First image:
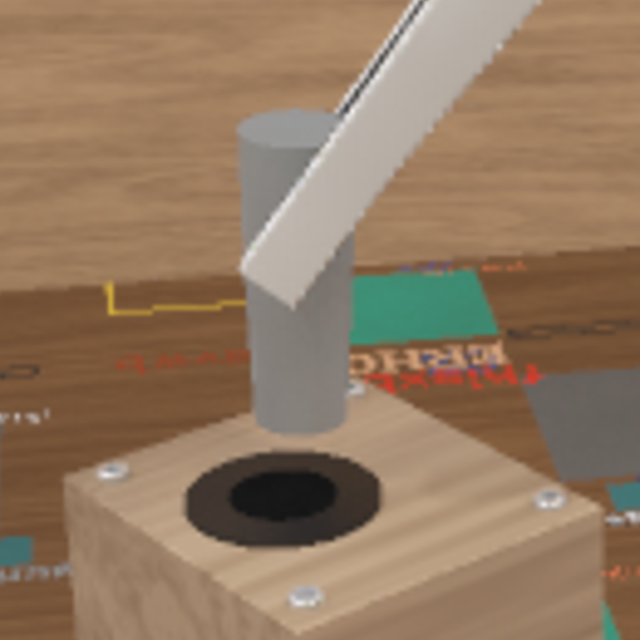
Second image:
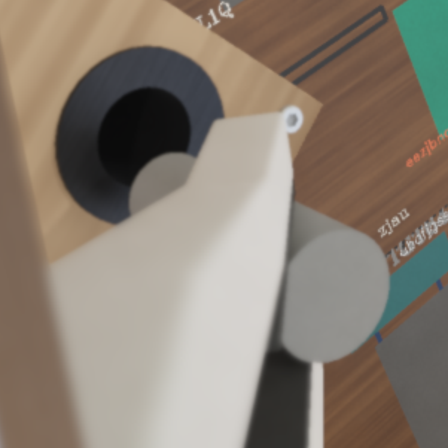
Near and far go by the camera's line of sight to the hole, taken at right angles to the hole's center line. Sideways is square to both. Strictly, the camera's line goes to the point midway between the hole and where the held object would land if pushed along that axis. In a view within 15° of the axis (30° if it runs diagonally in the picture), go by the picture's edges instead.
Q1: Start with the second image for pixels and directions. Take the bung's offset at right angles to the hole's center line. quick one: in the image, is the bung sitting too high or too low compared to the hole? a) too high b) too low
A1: b
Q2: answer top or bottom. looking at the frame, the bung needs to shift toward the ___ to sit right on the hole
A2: top
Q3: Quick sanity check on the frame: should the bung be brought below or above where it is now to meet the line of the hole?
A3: Above
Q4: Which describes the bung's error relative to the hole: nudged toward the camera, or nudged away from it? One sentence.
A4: It's nudged away from the camera.
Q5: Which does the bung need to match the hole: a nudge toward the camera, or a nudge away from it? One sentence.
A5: It needs a nudge toward the camera.
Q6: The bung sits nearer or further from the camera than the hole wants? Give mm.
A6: Further, 3.3 mm.
